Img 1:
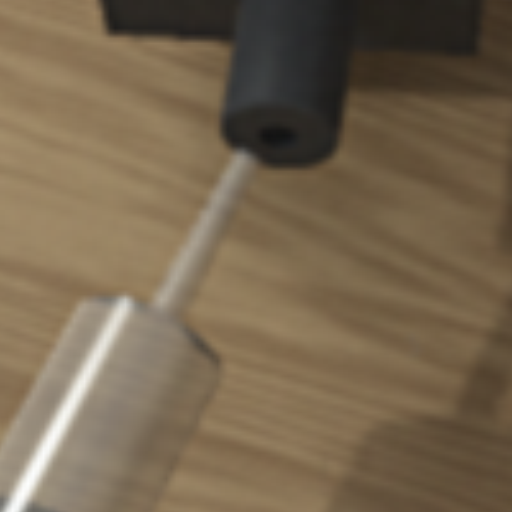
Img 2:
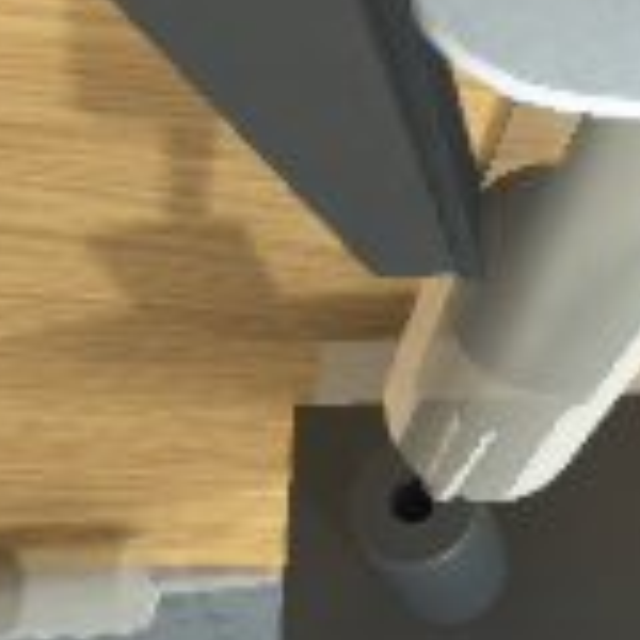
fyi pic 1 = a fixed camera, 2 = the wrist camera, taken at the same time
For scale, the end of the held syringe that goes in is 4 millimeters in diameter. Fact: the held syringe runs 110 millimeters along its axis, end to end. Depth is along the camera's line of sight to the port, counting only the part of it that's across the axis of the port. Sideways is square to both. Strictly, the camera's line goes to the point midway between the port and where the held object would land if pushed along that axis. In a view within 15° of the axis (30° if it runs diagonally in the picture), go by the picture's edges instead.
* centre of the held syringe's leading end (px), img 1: (248, 161)
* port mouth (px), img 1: (278, 137)
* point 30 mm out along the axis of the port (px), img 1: (240, 374)
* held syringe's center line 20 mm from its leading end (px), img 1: (170, 307)
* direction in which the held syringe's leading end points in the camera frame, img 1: [0.38, -0.80, 0.47]
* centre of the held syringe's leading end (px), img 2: (440, 484)
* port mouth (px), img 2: (412, 500)
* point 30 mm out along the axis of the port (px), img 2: (357, 401)
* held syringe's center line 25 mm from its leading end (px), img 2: (486, 402)
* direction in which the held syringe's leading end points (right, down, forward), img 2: [-0.28, 0.42, 0.86]
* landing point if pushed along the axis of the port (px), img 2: (443, 492)
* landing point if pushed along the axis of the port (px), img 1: (252, 139)
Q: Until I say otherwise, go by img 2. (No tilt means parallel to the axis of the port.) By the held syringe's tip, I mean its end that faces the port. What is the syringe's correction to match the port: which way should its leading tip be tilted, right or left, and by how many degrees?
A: Right, 15 degrees
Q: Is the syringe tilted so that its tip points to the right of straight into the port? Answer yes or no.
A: no
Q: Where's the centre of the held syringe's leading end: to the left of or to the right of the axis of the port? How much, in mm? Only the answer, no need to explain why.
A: right, 3.0 mm
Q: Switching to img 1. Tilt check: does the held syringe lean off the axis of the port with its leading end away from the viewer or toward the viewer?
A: toward
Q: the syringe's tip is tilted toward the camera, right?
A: yes
